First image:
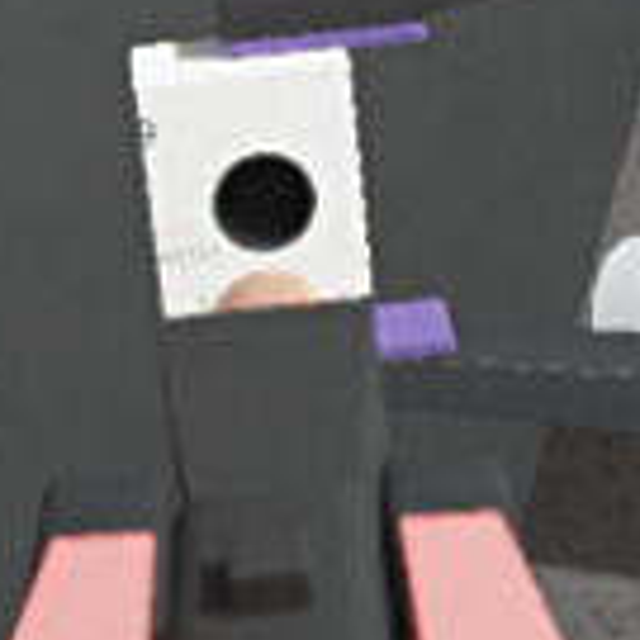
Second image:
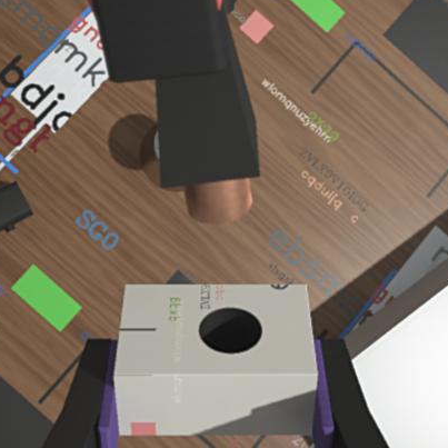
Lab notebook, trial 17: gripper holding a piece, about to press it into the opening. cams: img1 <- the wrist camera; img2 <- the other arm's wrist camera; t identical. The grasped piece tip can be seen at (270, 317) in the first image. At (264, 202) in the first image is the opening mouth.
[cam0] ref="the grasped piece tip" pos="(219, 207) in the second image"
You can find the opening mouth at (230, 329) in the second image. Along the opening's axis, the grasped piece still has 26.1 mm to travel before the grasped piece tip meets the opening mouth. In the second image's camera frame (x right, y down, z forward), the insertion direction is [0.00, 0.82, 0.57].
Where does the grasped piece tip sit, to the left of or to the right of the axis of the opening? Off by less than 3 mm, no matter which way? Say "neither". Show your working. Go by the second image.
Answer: Leading end at (219, 207), opening at (230, 329)
Gap along the axis ≈ 26.1 mm
Pushed straight in, it lands at (219, 321)
Its miss has a component of 11.0 px to the left
Scale that way ≈ 5.53 px/mm
Offset = 11.0 / 5.53 = 2.0 mm
=> neither
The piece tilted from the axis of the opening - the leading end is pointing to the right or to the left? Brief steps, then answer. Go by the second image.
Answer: Leading end at (219, 207)
20 mm back along its center line: (202, 97)
If it were straight, that would be at (220, 102)
The difference has a component of 18.5 px to the left
At about 6.57 px/mm, that's 18.5 / 6.57 = 2.8 mm
Its back end leans asin(2.8 / 20) = 8° that way, so its leading end points to the right
=> Right
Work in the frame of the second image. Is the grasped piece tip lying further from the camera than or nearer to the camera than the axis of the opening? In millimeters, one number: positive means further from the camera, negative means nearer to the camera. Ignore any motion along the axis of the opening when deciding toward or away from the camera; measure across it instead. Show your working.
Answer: The second image: leading end at (219, 207), opening at (230, 329)
The first image: leading end at (270, 317), opening at (264, 202)
Let g be the gap along the axis, d the offset away from the second image's camera, and s the offset to the right in the second image
s ≈ -2.0 mm
In the second image it looks 19.8 mm out along the axis: 0.7 g + 0.72 d + 0.01 s = 19.8
In the first image it looks -2.5 mm across the axis (right is positive): -0.98 d + 0.18 s = -2.5
Solving: g = 26.1 mm, d = 2.2 mm
=> 2.2
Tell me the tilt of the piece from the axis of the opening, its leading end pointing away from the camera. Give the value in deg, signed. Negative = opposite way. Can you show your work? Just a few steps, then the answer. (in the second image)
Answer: If it were straight, the piece would be seen about 52° from end-on
It's seen about 58° from end-on
Its back end leans 58 - 52 = 6° further from the camera, so its leading end points nearer to the camera
=> -6
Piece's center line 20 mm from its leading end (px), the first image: (275, 445)
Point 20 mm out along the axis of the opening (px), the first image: (284, 270)
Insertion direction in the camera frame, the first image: [-0.16, -0.19, 0.97]
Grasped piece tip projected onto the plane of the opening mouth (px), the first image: (246, 222)
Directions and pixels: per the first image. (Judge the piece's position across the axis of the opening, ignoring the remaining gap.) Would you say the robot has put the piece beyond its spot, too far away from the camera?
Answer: Yes
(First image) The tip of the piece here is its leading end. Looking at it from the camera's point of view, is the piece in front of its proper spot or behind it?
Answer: behind
